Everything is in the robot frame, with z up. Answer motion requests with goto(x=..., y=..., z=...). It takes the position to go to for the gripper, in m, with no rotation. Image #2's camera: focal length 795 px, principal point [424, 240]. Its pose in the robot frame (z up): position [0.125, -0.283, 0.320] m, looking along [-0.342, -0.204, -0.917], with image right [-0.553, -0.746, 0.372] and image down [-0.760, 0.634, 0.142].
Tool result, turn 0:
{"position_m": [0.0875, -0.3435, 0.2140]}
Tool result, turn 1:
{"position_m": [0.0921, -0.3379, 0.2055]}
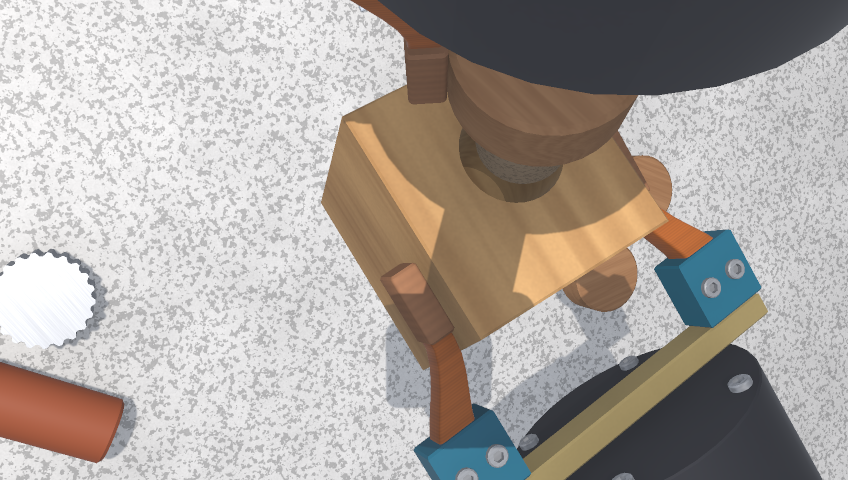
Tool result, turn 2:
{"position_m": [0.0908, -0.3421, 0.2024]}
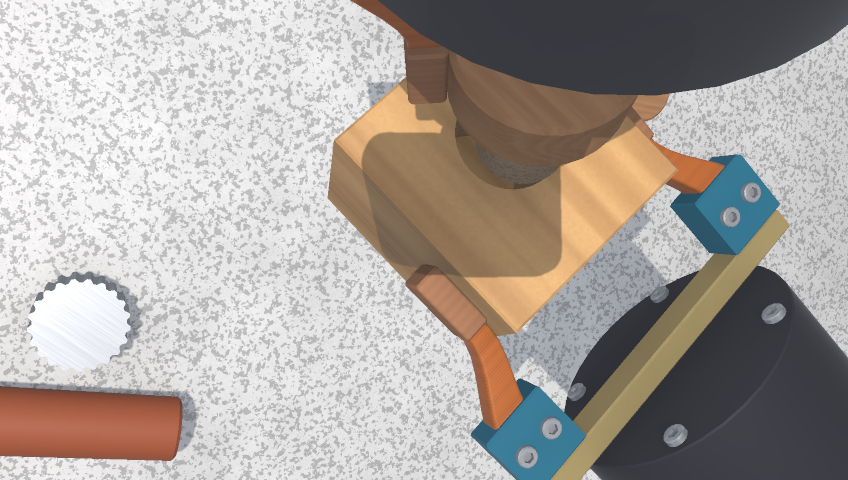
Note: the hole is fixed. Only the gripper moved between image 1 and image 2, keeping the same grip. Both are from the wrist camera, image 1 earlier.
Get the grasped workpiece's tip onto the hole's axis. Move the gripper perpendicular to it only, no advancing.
goto(x=0.0931, y=-0.3426, z=0.2015)

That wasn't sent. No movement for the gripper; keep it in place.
goto(x=0.0908, y=-0.3421, z=0.2024)

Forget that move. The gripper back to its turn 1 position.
goto(x=0.0921, y=-0.3379, z=0.2055)
